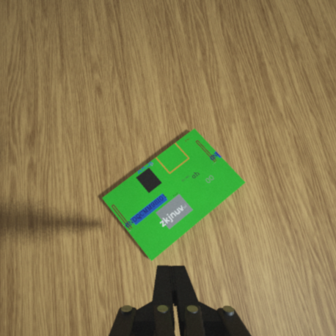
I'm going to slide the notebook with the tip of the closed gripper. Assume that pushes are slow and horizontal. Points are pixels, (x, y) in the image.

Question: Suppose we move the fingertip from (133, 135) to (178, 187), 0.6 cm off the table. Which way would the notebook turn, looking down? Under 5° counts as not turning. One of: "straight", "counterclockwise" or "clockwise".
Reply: clockwise
